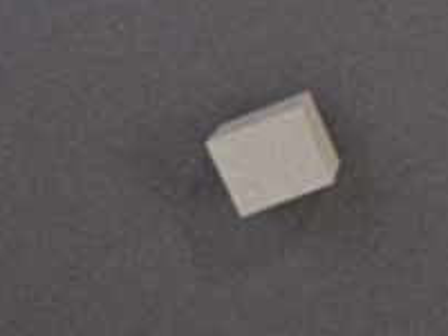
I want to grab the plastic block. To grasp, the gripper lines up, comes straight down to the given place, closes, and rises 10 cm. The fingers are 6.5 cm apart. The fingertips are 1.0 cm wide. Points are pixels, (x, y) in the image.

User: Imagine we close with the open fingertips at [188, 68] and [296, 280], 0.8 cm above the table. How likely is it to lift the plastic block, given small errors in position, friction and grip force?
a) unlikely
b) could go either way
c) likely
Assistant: c
